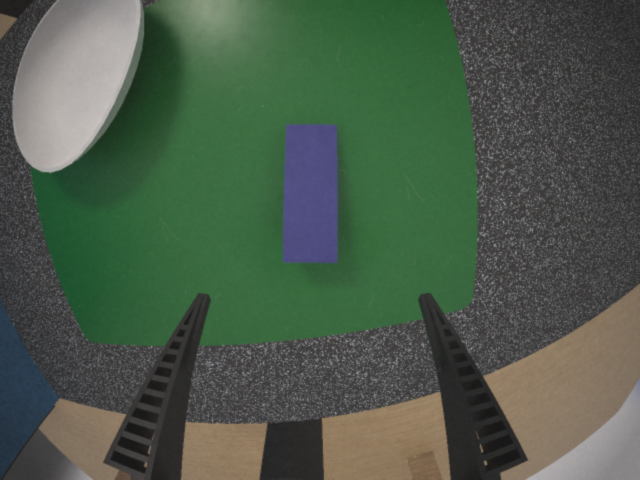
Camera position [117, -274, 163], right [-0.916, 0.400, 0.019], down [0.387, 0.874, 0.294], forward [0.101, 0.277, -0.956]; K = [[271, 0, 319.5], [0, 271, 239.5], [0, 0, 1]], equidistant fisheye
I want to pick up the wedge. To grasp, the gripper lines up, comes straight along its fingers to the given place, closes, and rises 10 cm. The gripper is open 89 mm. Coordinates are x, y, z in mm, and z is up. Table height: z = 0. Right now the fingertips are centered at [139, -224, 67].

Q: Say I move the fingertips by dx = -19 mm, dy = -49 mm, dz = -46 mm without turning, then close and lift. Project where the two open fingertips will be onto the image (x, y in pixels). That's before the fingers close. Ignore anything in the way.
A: [227, 165] and [393, 165]

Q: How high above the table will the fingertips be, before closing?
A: 21 mm

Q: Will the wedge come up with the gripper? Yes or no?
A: No

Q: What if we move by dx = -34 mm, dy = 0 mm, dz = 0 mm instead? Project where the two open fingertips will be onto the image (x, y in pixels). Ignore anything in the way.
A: [279, 268] and [484, 264]

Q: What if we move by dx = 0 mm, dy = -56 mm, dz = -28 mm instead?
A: [178, 172] and [361, 167]

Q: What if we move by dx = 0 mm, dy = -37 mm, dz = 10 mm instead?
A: [154, 225] and [401, 223]

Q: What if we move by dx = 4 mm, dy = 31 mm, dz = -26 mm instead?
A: [249, 321] and [408, 319]

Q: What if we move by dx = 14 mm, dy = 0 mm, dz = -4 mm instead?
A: [190, 300] and [387, 303]

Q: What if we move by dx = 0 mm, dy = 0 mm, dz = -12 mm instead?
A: [218, 283] and [409, 283]

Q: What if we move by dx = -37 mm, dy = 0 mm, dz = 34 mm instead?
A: [274, 312] and [536, 295]
